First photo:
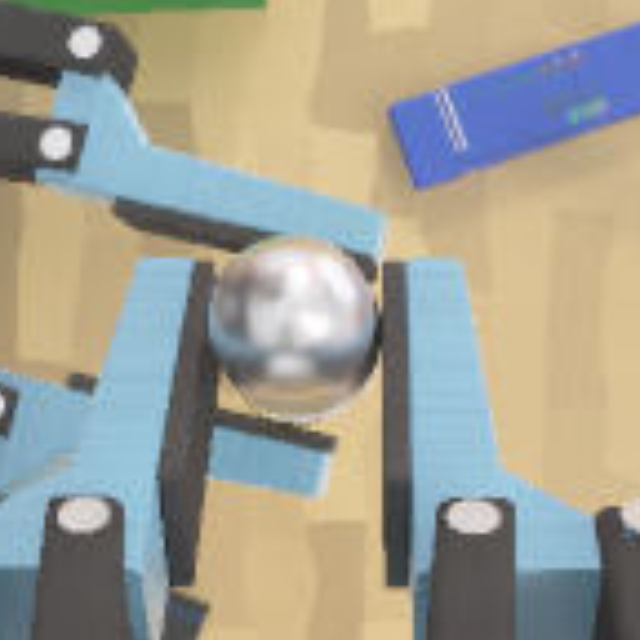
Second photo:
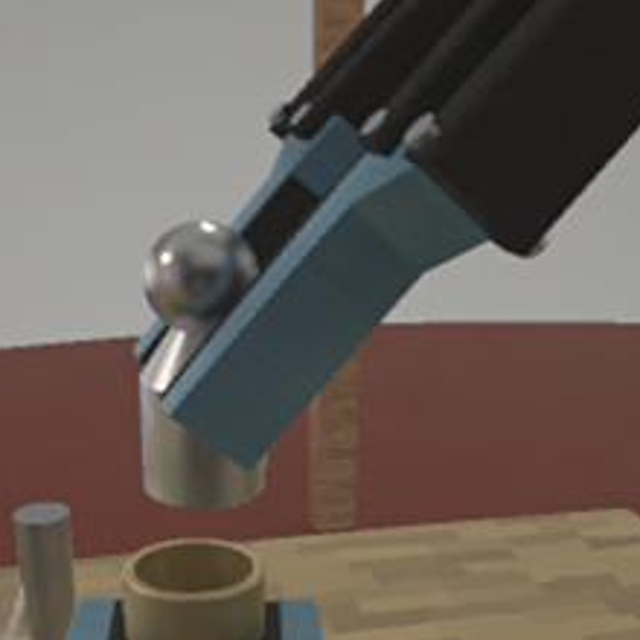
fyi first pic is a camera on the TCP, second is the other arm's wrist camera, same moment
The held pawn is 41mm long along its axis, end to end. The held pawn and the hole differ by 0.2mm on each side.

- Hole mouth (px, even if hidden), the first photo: (293, 334)
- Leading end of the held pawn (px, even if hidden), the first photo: (305, 345)
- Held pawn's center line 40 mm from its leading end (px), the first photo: (287, 310)
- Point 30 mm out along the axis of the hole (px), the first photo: (290, 313)
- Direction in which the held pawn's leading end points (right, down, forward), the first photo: [-0.03, 0.10, 0.99]
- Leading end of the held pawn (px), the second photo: (204, 486)
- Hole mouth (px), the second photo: (193, 566)
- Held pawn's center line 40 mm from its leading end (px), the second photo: (200, 228)
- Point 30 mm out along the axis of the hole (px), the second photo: (189, 382)
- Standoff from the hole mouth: 13 mm
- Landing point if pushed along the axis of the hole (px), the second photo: (206, 561)
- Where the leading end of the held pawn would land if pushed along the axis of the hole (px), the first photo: (305, 352)
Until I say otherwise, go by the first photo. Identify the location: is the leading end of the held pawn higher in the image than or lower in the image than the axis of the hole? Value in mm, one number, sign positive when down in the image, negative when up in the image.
2
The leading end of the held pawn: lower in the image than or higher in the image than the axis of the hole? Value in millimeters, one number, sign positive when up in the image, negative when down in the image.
-2
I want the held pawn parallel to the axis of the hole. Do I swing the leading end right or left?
Left
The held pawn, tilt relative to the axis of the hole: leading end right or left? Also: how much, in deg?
Right, 2°
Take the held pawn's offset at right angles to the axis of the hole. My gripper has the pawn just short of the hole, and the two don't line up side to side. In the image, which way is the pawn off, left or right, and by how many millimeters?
Right, 2 mm
